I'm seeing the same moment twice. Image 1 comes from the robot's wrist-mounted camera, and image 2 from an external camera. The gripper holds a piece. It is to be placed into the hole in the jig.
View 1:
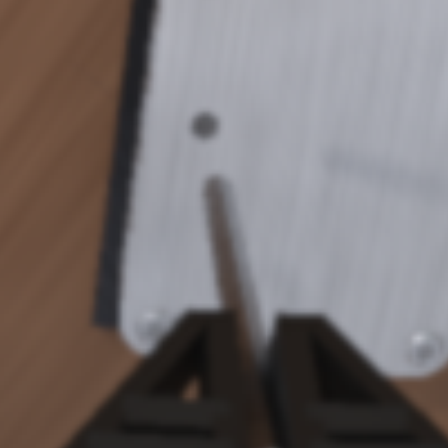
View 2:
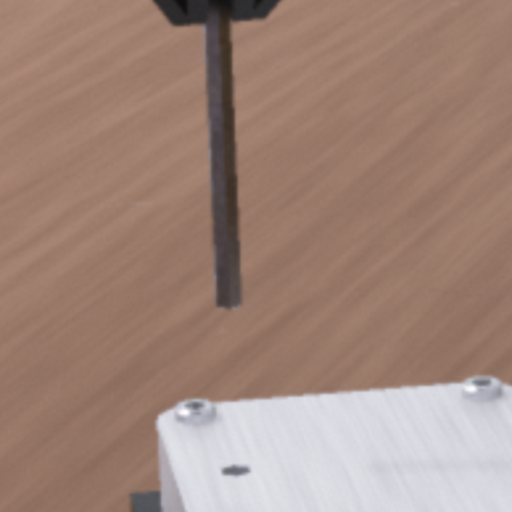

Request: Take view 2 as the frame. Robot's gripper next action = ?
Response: It's lined up and straight, so push it straight in.
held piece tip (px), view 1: (216, 187)
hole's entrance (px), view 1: (204, 126)
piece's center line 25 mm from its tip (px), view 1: (233, 279)
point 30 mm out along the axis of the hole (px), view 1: (220, 209)
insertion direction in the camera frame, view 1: [-0.04, -0.18, 0.98]
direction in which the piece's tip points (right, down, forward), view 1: [-0.04, -0.18, 0.98]
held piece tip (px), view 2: (228, 305)
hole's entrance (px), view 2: (235, 470)
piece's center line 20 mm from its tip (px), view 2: (222, 160)
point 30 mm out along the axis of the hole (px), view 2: (226, 258)
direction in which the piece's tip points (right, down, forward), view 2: [0.05, 0.95, 0.31]
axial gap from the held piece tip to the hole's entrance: 0.0234 m
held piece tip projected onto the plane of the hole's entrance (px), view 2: (236, 470)
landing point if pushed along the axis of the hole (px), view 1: (205, 125)
